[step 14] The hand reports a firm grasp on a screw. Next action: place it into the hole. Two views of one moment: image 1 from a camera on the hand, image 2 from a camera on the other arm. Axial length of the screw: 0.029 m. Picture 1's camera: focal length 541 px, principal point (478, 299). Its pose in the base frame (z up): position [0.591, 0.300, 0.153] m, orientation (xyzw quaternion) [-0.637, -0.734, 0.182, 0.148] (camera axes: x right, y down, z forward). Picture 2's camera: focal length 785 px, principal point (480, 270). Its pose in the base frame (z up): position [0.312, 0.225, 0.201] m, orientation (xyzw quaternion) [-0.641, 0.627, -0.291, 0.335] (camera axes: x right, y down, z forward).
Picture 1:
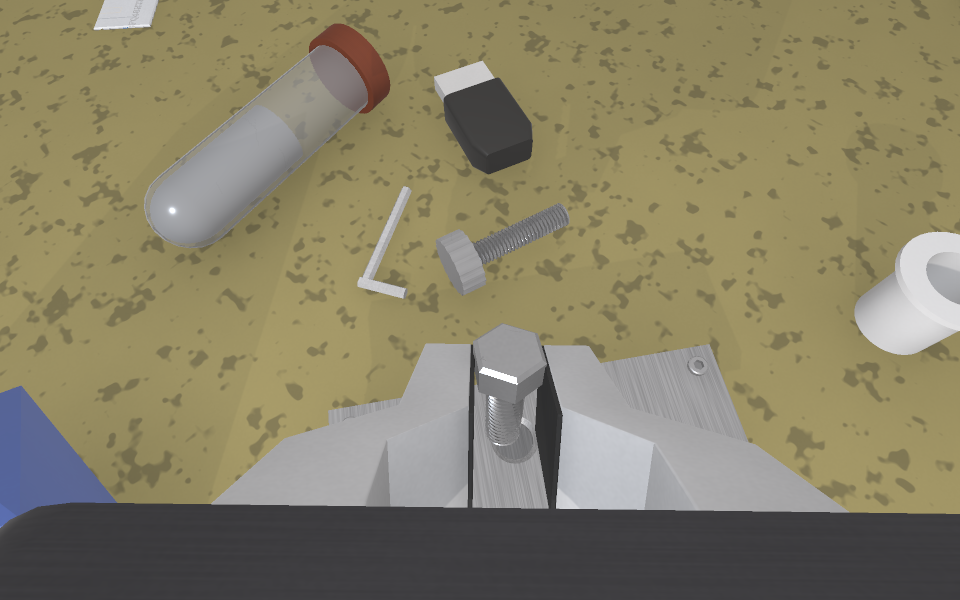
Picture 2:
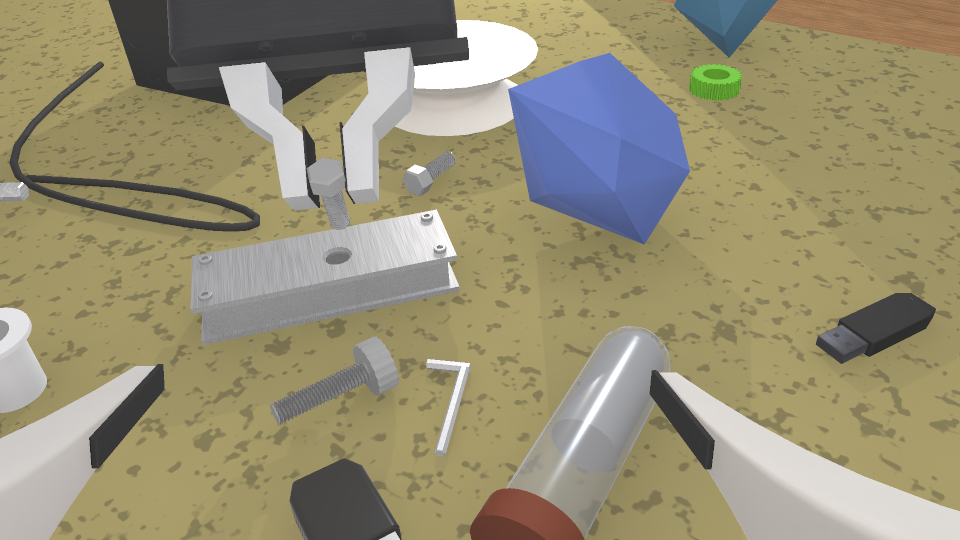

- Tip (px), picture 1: (502, 430)
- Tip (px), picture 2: (340, 222)
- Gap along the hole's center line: 14 mm
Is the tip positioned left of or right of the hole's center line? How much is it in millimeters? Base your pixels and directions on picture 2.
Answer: Right, 4 mm
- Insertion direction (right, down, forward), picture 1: [0.02, 0.46, 0.89]
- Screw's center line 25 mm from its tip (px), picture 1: (508, 364)
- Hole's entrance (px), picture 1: (514, 439)
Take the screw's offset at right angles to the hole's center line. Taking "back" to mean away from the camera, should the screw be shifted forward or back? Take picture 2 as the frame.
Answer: forward
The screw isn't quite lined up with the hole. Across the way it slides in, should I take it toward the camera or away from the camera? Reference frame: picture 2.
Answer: toward
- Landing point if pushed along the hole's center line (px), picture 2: (345, 252)
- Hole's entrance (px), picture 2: (337, 255)
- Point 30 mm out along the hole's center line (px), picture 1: (521, 405)
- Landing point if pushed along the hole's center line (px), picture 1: (500, 445)
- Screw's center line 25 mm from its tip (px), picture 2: (327, 178)
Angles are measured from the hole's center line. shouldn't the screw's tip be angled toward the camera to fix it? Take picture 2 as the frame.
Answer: yes
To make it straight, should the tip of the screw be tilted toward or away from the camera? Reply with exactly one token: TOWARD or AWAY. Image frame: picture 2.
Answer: TOWARD
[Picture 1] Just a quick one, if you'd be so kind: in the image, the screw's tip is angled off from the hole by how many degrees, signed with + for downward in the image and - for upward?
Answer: +16°
